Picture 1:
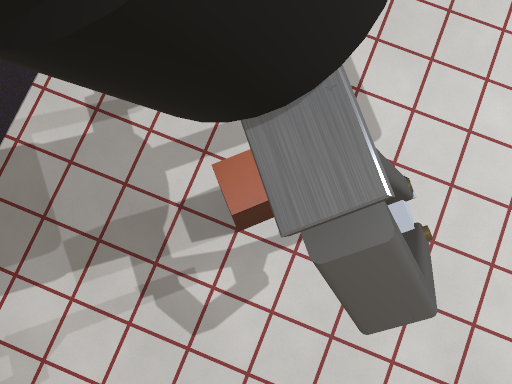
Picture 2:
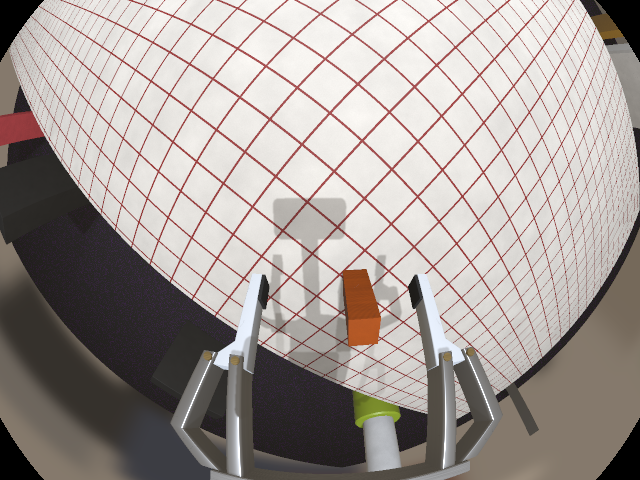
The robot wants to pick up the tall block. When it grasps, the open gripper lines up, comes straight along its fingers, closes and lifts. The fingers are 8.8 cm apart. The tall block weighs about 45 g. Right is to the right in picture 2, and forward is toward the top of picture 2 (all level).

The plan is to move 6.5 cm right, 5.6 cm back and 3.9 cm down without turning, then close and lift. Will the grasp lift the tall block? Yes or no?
No

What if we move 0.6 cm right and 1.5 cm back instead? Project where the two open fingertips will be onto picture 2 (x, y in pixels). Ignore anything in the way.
(279, 300) and (414, 298)

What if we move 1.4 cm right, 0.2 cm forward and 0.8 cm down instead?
(291, 271) and (426, 270)
